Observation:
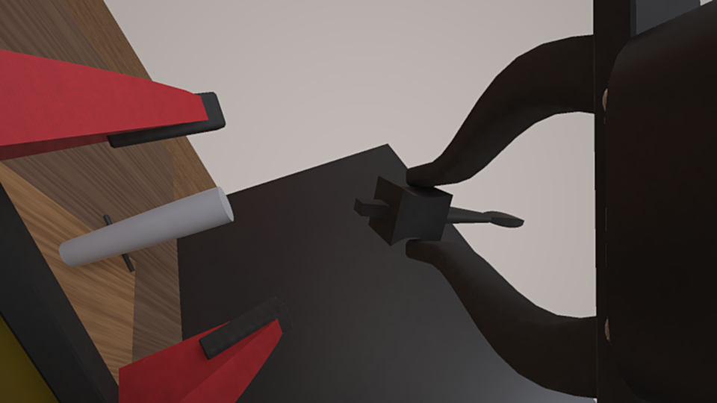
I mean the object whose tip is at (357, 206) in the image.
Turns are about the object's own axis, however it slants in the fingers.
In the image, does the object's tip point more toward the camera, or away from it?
Toward
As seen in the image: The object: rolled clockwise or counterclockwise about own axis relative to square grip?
Clockwise
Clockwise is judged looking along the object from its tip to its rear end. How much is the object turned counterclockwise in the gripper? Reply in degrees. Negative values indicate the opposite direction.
-18
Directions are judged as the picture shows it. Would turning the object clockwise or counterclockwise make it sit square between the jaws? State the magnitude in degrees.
18° counterclockwise
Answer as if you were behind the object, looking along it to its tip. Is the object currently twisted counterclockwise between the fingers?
Yes
